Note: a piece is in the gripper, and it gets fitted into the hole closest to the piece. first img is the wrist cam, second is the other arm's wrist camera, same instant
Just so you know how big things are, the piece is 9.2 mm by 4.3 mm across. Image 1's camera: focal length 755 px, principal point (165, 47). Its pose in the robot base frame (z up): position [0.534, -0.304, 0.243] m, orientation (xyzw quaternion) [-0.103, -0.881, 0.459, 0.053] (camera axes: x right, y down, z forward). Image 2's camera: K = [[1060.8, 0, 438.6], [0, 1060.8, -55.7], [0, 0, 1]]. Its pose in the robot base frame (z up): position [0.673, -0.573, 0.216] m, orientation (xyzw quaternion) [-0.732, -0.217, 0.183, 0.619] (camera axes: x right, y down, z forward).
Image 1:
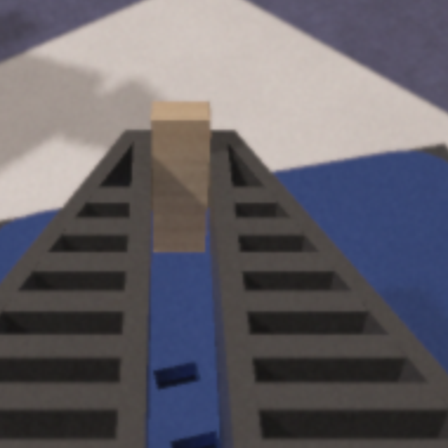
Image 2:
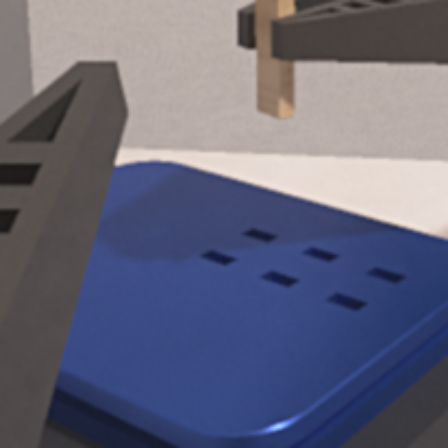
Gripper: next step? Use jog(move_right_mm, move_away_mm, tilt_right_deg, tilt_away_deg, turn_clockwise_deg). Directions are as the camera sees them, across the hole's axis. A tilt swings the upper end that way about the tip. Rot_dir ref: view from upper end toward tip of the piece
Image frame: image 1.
jog(0.0, 0.0, 0, 1, -13)
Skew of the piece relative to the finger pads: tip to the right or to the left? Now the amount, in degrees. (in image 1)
0 degrees
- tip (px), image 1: (178, 244)
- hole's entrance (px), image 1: (177, 375)
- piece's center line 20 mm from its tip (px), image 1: (180, 165)
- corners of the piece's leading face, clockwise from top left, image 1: (153, 235), (203, 235), (204, 254), (153, 254)
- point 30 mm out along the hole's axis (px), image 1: (178, 285)
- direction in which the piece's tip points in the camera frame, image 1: [0.00, 0.81, 0.59]
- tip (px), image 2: (275, 114)
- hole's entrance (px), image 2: (279, 278)
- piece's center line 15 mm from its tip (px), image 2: (275, 52)
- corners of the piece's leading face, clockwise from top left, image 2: (256, 111), (271, 107), (294, 116), (279, 120)
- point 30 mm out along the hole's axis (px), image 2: (276, 160)
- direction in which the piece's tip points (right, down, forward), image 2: [-0.02, 0.99, 0.15]
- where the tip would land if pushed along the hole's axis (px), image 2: (279, 278)
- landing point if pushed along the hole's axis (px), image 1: (176, 375)
